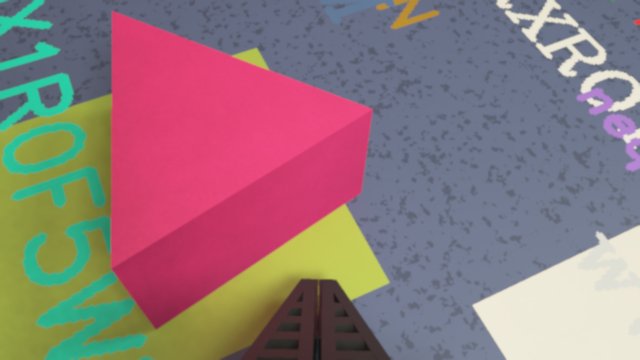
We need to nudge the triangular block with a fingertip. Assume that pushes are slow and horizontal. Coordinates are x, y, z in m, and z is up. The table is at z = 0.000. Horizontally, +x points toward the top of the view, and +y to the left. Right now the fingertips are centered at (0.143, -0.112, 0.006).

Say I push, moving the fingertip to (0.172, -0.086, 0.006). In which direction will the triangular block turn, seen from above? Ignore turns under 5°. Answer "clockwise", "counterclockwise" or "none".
none
